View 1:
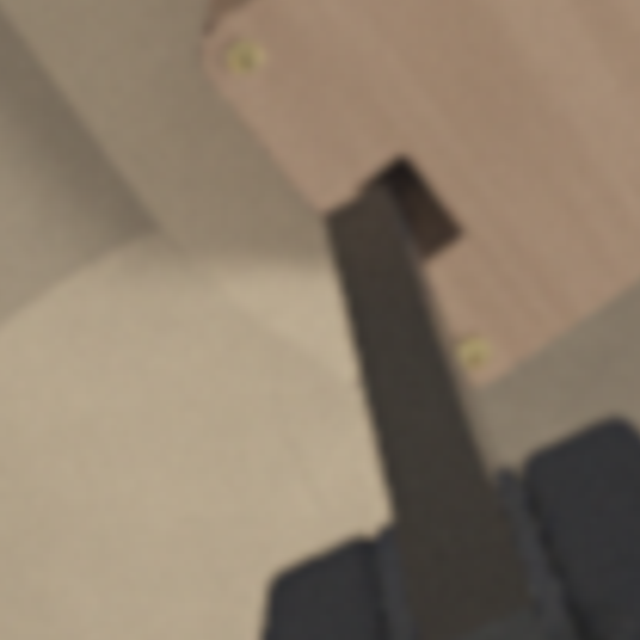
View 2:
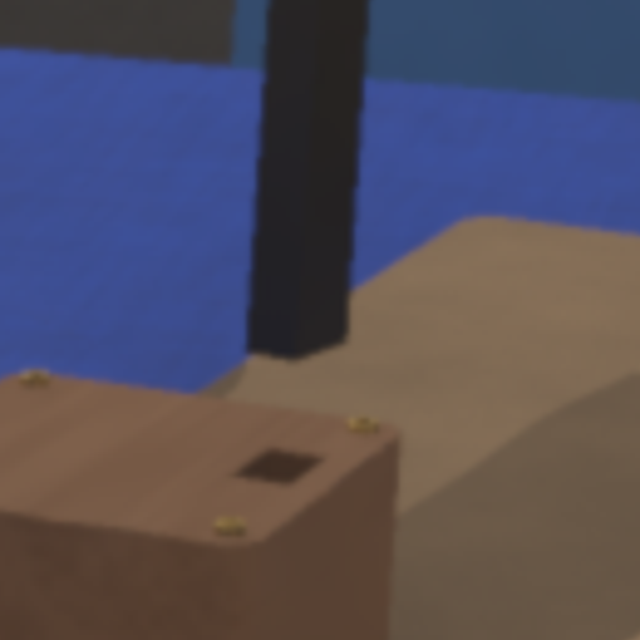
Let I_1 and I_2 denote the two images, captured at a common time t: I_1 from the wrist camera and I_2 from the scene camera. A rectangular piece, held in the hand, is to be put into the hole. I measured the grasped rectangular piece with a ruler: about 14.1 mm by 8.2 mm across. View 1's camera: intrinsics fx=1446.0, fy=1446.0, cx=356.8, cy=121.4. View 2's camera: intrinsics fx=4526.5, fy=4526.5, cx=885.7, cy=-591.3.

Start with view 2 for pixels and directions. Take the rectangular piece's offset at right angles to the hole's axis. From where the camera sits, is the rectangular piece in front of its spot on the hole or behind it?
in front
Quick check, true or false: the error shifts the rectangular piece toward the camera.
True
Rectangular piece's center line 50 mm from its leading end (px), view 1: (443, 459)
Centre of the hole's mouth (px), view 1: (409, 212)
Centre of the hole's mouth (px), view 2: (279, 466)
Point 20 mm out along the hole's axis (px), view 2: (288, 327)
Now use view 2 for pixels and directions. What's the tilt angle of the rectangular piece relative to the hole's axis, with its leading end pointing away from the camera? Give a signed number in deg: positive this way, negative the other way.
-3
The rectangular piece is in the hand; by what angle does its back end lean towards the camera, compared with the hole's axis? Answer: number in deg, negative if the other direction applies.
-3
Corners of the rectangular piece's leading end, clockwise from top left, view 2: (244, 353), (297, 336), (347, 345), (294, 362)
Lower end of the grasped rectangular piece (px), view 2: (296, 349)
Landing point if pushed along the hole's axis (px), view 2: (288, 479)
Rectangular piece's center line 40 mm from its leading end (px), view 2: (315, 65)
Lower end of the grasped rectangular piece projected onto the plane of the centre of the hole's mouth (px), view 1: (365, 196)
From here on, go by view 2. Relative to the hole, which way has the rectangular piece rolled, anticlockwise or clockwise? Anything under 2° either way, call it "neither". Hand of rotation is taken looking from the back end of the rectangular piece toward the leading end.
Clockwise
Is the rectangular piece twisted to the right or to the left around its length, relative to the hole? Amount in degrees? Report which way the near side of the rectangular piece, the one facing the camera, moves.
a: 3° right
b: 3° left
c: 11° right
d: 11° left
d
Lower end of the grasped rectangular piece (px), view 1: (376, 245)
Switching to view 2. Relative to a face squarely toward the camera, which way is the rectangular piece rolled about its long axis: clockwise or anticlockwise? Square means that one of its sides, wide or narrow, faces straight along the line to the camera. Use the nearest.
Clockwise
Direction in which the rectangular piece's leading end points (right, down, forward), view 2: [-0.07, 1.00, 0.02]
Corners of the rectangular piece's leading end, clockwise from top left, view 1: (320, 211), (383, 182), (431, 279), (370, 308)
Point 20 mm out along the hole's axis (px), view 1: (425, 267)
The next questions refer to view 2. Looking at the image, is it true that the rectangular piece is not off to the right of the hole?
No
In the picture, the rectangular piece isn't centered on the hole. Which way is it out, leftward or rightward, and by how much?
Rightward, 1 mm
